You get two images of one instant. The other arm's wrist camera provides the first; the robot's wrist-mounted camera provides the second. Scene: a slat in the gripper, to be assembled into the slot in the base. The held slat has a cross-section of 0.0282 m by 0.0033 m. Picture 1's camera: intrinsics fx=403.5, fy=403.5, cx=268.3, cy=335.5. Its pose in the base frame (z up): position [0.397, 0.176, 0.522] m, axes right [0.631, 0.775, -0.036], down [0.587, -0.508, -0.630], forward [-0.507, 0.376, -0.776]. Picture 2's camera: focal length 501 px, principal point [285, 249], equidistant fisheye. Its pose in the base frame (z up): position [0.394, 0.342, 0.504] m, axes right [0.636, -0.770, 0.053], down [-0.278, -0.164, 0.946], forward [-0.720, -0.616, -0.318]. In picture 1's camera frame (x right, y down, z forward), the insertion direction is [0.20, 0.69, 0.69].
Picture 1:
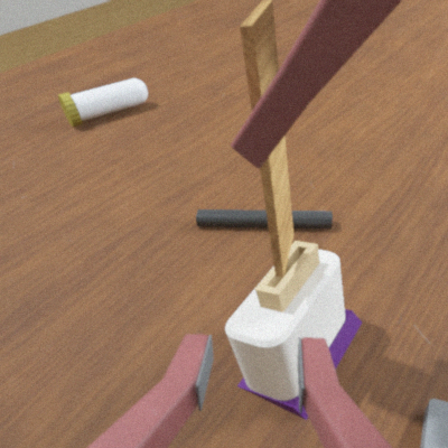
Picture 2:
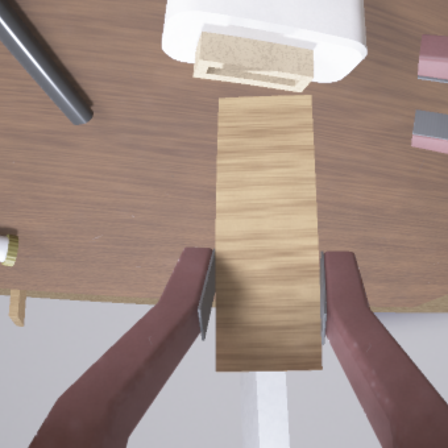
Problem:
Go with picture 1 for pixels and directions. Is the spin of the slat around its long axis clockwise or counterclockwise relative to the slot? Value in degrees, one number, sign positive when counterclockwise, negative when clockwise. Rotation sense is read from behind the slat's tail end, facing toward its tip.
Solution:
20
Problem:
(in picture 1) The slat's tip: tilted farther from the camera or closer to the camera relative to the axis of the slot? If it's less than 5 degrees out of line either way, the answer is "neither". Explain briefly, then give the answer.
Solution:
If it were straight, the slat would be seen about 56° from end-on
It's seen about 53° from end-on
Its tail end leans 56 - 53 = 3° closer to the camera, so its tip points farther from the camera
Final answer: neither
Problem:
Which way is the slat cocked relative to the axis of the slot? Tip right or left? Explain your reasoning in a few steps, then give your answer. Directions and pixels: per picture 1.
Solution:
Tip at [285, 255]
50 mm back along its center line: [271, 131]
If it were straight, that would be at [258, 130]
The difference has a component of 11.7 px right
At about 3.06 px/mm, that's 11.7 / 3.06 = 3.8 mm
Its tail end leans asin(3.8 / 50) = 4° that way, so its tip points left
Final answer: left
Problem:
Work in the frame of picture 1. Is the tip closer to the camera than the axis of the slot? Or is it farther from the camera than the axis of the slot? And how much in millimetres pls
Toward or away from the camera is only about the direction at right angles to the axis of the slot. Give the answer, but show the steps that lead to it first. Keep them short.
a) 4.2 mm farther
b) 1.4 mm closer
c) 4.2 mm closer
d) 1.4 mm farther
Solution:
Picture 1: tip at [285, 255], slot at [287, 265]
Picture 2: tip at [265, 98], slot at [253, 76]
Let g be the gap along the axis, d the offset away from picture 1's camera, and s the offset to the right in picture 1
s ≈ -0.1 mm
In picture 1 it looks 4.4 mm out along the axis: 0.82 g + 0.58 d = 4.4
In picture 2 it looks 3.9 mm across the axis (right is positive): -0.93 d - 0.36 s = 3.9
Solving: g = 8.3 mm, d = -4.2 mm
Final answer: c
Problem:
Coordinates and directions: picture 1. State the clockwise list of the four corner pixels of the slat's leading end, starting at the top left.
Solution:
[286, 235], [293, 235], [283, 277], [275, 277]
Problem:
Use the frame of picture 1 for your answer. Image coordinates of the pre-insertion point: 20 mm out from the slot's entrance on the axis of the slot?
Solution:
[279, 225]
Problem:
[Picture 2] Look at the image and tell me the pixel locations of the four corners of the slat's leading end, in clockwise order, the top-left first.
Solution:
[218, 97], [311, 94], [311, 99], [220, 103]
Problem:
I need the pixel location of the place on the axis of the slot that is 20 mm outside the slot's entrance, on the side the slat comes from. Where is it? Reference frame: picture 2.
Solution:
[251, 134]
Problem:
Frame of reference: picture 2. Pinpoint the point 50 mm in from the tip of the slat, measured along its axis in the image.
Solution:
[267, 257]
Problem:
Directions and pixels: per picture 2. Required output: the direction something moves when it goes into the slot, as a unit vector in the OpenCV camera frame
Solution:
[0.01, -0.99, 0.14]
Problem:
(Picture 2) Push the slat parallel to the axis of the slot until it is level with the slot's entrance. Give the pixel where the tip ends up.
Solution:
[265, 74]
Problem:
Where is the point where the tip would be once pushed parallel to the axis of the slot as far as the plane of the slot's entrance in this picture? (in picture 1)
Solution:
[288, 271]
